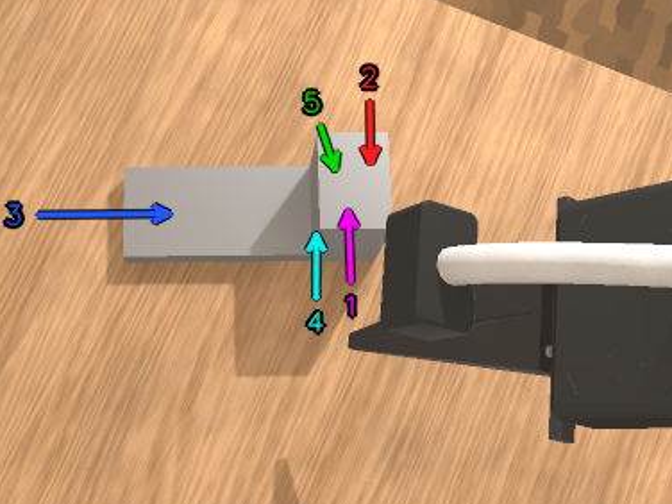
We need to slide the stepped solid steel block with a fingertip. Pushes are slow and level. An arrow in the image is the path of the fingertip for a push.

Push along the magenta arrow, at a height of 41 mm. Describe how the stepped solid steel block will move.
It slides, and turns counterclockwise by about 15° (seen from above).
